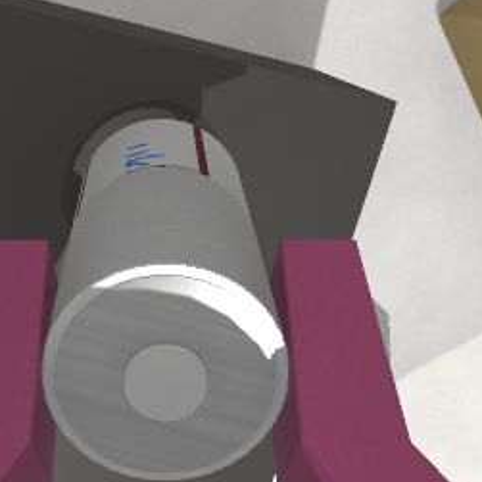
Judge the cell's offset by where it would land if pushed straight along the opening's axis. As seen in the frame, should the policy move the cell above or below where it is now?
Below

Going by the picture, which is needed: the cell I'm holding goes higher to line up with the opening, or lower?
lower

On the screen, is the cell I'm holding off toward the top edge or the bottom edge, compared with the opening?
top

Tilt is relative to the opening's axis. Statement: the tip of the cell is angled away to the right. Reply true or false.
true

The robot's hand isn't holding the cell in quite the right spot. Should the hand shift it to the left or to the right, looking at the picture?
It should shift it to the right.
